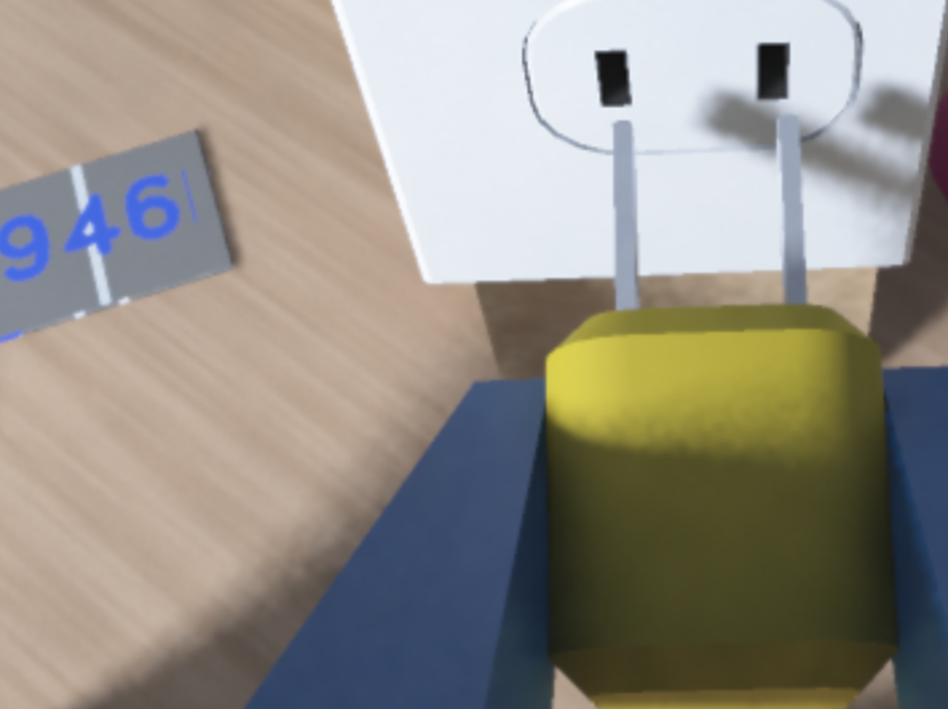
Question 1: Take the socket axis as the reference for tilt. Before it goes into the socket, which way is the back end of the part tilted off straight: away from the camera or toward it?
The back end is tilted 12° away from the camera.
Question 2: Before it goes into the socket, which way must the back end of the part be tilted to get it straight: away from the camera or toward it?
The back end must be tilted 12° toward the camera.
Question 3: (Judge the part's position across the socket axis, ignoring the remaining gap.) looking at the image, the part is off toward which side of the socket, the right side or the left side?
the right side
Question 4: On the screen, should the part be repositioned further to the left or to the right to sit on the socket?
It should be repositioned further to the left.
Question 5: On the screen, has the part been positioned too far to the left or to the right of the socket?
It has been positioned too far to the right.
